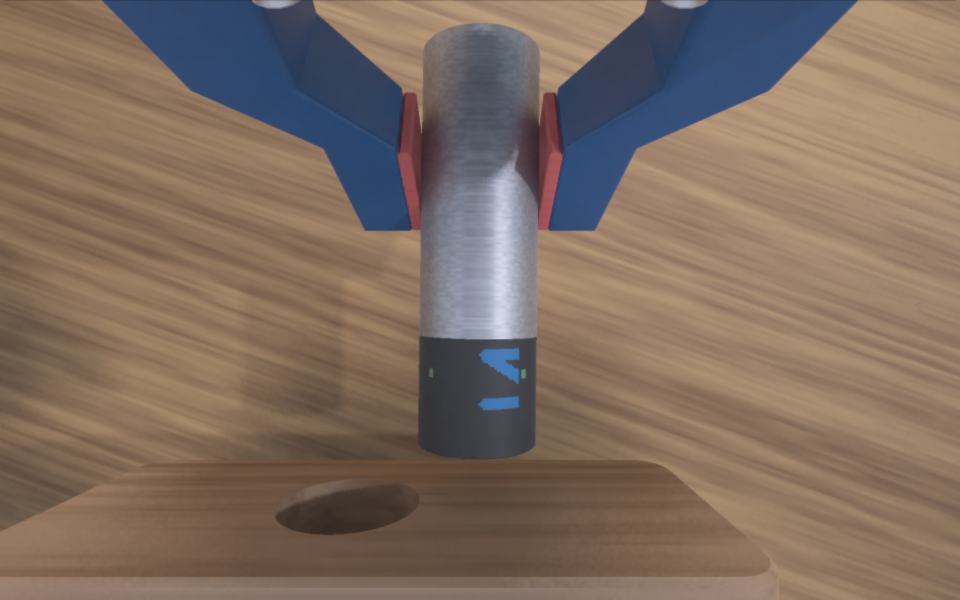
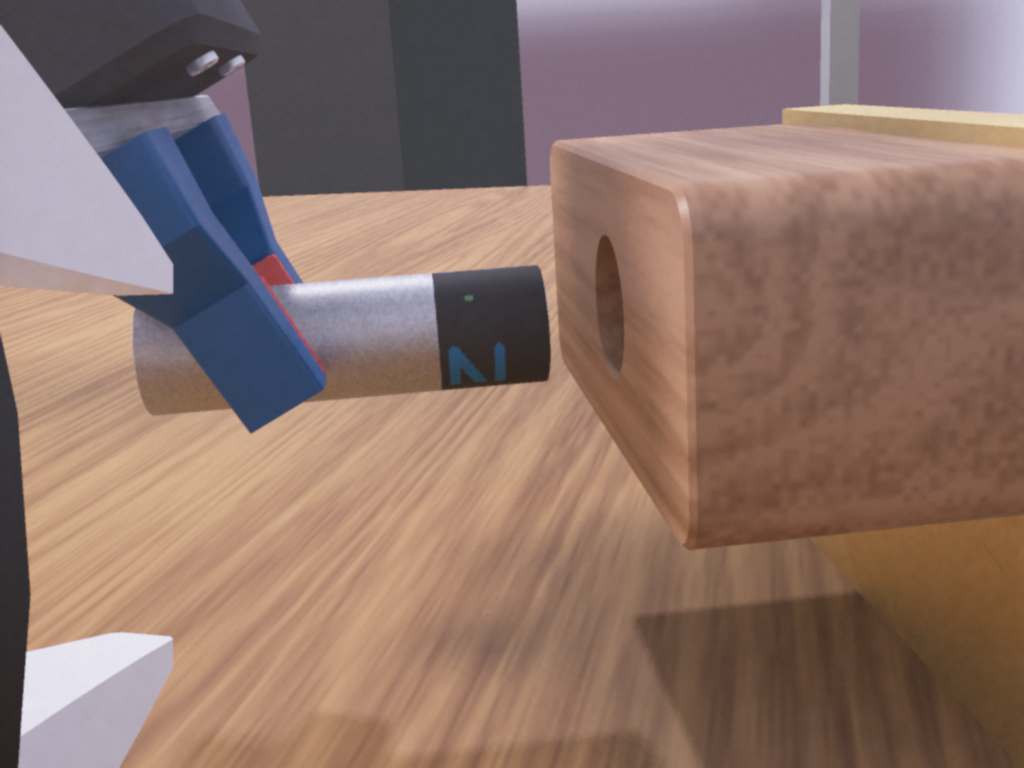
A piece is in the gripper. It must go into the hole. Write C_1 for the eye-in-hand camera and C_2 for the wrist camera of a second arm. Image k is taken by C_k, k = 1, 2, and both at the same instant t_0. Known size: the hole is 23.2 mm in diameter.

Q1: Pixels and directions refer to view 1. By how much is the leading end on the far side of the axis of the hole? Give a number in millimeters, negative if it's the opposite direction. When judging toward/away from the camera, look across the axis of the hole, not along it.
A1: 4
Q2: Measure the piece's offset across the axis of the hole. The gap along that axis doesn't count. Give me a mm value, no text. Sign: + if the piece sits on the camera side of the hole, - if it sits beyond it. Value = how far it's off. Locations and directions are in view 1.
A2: -4
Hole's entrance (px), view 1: (349, 502)
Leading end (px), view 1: (476, 442)
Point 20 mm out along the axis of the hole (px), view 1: (350, 381)
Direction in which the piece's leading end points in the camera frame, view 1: [-0.01, 1.00, -0.01]
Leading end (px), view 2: (543, 323)
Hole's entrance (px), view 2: (609, 306)
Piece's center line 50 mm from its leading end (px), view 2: (262, 346)
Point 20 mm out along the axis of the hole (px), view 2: (485, 317)
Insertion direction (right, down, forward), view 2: [0.99, -0.09, 0.09]
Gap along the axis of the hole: 8 mm
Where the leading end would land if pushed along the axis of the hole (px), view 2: (587, 319)
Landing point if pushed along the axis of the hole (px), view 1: (476, 488)
